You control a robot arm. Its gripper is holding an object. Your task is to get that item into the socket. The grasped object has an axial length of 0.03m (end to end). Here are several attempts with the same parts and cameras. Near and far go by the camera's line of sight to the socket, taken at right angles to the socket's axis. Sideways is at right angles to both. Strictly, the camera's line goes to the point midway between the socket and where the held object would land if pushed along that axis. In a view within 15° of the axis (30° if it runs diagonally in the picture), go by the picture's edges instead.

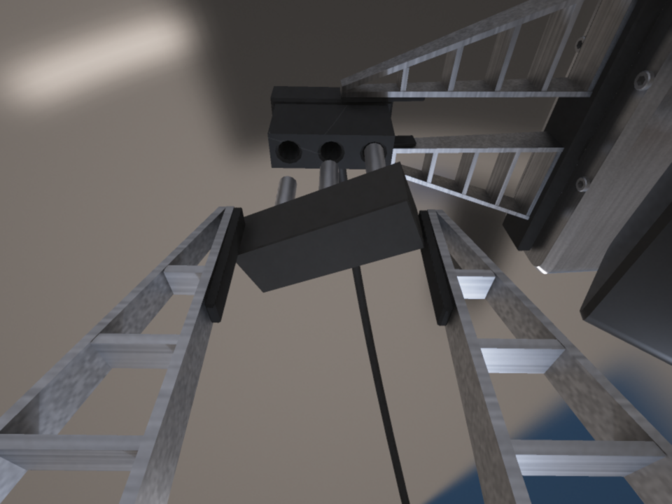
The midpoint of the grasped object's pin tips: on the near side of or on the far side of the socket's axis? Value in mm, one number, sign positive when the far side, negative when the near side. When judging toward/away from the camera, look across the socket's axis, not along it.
-2.4
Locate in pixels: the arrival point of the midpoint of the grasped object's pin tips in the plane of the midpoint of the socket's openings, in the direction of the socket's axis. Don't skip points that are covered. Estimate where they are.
(329, 144)
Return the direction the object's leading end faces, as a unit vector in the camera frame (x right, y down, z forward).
[0.02, -0.71, 0.71]

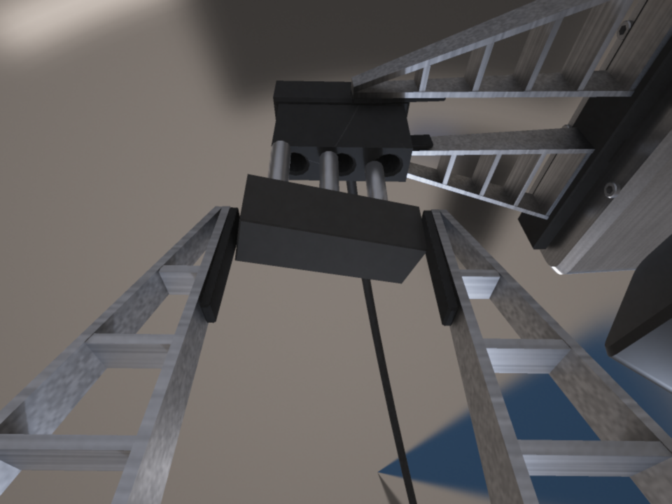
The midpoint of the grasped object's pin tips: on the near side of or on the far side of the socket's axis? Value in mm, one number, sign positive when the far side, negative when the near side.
-2.3
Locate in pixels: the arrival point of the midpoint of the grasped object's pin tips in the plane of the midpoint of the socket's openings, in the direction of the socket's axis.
(328, 157)
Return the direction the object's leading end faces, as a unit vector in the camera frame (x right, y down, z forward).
[-0.02, -0.79, 0.61]

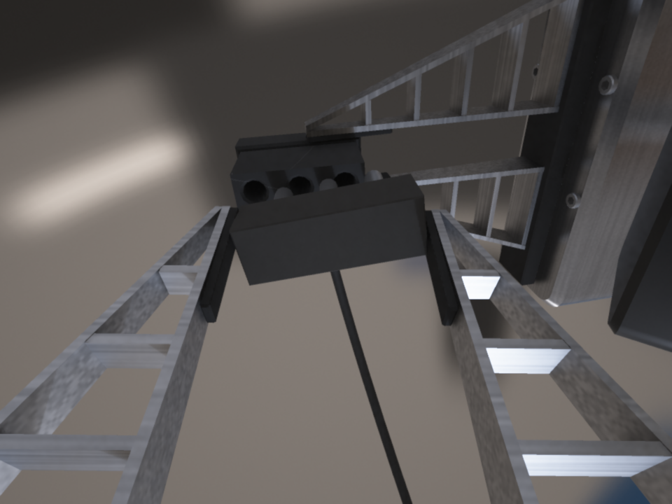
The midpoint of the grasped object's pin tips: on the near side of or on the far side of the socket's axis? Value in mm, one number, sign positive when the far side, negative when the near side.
-0.2
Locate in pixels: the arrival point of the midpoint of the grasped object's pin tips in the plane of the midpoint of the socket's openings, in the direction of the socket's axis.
(328, 186)
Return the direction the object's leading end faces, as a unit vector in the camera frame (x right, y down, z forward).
[-0.03, -0.51, 0.86]

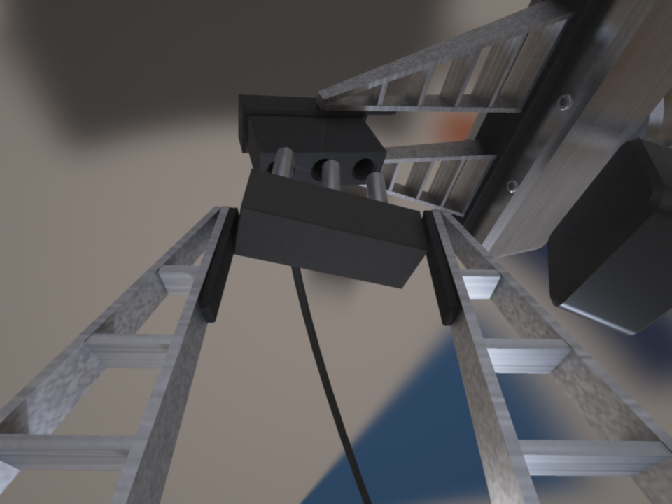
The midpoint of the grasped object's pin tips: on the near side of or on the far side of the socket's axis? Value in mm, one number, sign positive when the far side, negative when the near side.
-3.0
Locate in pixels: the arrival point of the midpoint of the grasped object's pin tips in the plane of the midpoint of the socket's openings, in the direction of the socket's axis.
(326, 158)
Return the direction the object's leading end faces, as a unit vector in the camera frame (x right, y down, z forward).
[0.01, -0.71, 0.70]

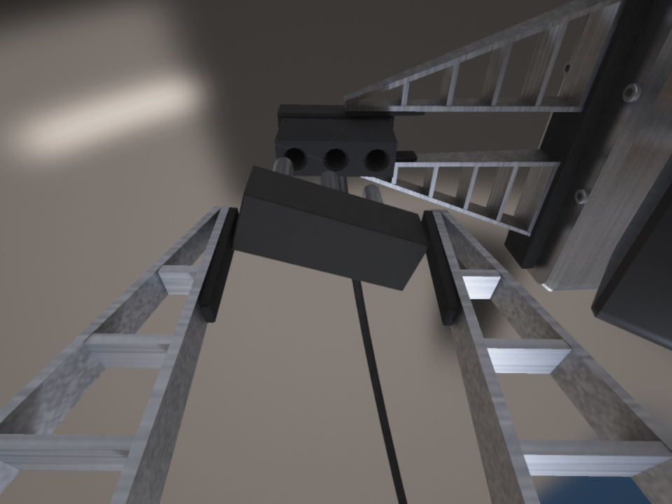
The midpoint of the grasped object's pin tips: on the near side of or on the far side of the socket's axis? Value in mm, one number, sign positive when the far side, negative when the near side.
-0.6
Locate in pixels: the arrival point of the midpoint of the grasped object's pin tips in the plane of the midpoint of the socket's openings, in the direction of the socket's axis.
(329, 157)
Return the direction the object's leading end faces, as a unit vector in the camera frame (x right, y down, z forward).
[-0.03, -0.60, 0.80]

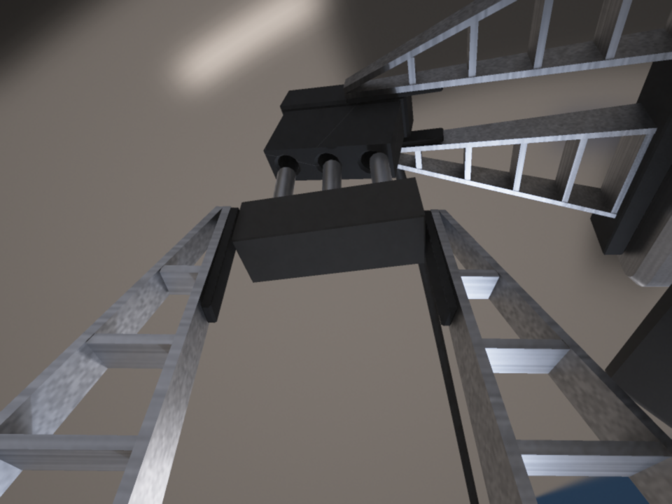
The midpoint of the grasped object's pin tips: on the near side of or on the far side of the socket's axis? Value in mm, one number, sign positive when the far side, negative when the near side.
-2.7
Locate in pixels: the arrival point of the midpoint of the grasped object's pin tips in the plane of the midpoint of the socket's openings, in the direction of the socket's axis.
(335, 158)
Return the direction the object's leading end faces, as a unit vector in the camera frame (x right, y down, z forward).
[0.01, -0.71, 0.70]

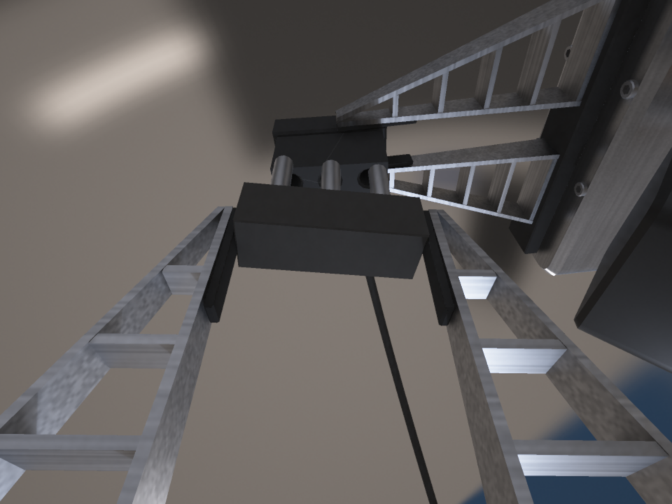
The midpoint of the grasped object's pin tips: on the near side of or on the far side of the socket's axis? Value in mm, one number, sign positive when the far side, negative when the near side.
-12.6
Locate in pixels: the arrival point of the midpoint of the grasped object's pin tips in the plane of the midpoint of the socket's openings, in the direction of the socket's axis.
(331, 143)
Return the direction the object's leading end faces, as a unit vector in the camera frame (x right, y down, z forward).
[0.01, -0.71, 0.70]
